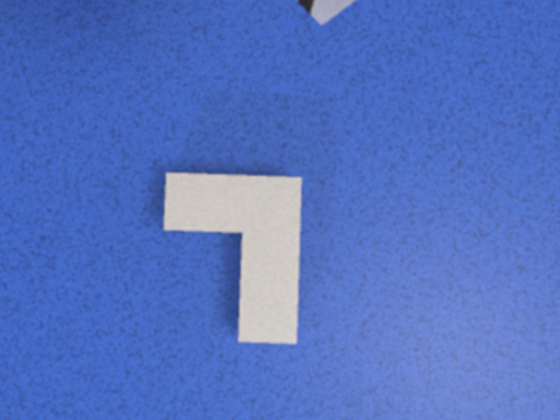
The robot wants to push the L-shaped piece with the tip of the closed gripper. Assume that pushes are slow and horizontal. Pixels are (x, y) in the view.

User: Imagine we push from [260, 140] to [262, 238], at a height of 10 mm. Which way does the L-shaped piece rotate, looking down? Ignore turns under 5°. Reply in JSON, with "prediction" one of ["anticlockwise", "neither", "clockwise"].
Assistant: {"prediction": "clockwise"}
